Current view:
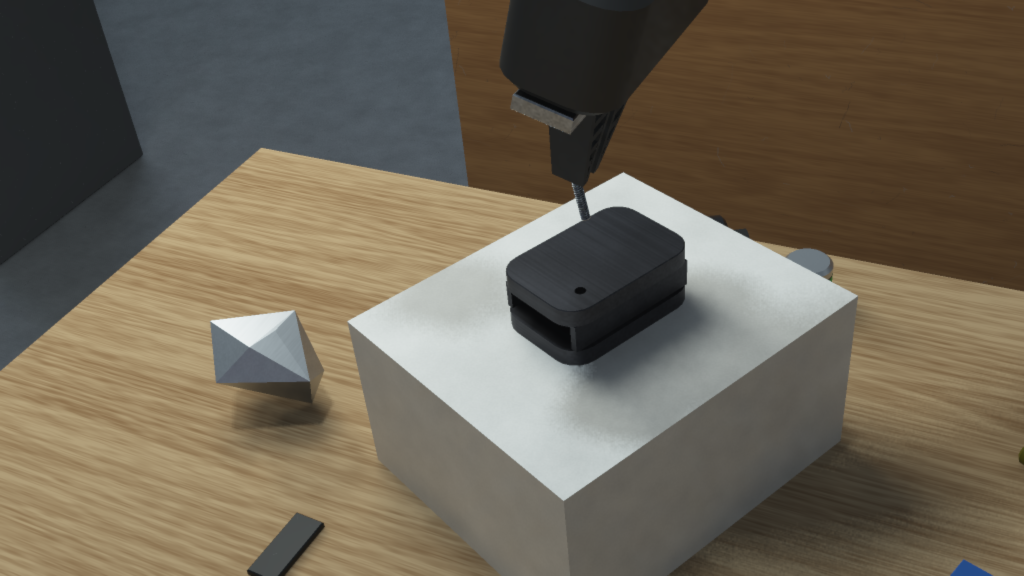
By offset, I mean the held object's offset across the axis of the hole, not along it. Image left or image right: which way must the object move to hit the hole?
Image left
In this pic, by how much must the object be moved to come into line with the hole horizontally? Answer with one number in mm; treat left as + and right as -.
+4 mm
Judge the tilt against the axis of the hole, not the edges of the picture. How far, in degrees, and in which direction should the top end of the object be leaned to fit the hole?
9° to the right
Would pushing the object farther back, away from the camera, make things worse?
No
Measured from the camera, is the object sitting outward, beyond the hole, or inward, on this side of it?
Inward
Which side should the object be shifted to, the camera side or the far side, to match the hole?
The far side, 2 mm.
